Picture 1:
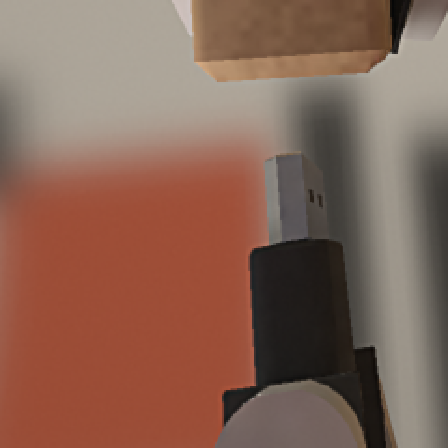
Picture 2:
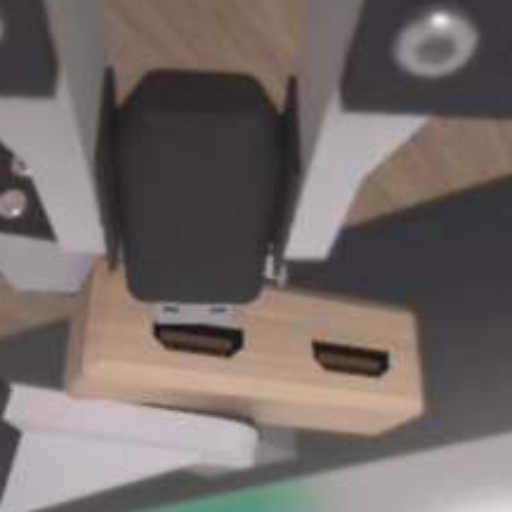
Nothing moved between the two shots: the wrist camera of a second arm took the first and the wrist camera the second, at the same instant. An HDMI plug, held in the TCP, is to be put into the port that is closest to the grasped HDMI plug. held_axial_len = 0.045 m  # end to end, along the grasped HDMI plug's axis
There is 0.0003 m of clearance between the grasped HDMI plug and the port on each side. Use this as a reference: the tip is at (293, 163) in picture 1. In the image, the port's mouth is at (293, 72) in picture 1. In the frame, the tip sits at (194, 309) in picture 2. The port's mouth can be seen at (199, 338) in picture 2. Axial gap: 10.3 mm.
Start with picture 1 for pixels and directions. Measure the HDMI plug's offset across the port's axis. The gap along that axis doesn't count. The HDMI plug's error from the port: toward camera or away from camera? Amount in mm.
Toward camera, 4.3 mm.

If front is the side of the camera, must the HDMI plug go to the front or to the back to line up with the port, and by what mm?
To the back, 4.3 mm.

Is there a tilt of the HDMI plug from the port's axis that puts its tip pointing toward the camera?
No

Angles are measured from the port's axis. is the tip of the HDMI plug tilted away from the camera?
yes

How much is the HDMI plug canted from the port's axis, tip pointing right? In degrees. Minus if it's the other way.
-1
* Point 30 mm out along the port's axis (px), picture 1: (308, 319)
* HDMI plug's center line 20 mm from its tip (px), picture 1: (308, 356)
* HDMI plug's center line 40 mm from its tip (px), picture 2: (200, 123)
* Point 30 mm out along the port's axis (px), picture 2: (283, 258)
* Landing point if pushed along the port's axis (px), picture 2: (171, 333)
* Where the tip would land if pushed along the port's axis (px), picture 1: (288, 74)
